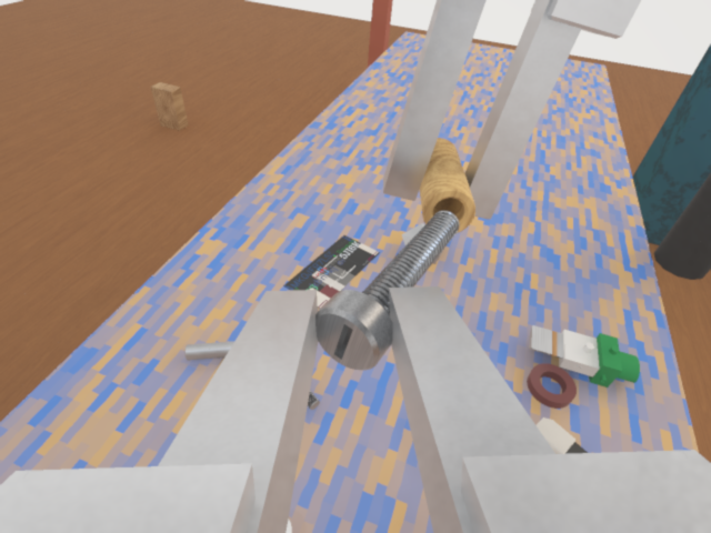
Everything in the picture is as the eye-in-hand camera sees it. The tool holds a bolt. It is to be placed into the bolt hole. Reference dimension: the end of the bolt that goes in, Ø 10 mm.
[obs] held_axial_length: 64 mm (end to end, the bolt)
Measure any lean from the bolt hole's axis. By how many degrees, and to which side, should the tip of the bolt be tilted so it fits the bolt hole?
27° to the left
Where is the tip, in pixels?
(446, 223)
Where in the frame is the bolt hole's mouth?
(449, 213)
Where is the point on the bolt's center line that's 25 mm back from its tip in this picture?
(414, 259)
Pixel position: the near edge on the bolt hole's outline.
(446, 199)
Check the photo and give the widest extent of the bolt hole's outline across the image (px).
33
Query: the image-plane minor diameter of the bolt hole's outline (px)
27
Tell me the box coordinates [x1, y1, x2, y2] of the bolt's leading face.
[433, 210, 459, 235]
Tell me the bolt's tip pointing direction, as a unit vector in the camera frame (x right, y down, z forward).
[0.53, -0.51, 0.68]
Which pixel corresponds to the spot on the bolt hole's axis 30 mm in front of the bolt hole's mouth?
(460, 264)
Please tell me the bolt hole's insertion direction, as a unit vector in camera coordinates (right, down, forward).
[0.06, -0.60, 0.80]
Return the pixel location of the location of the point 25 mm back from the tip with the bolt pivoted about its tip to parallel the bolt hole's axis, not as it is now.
(455, 266)
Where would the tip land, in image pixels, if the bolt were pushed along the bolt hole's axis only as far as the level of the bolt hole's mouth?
(444, 215)
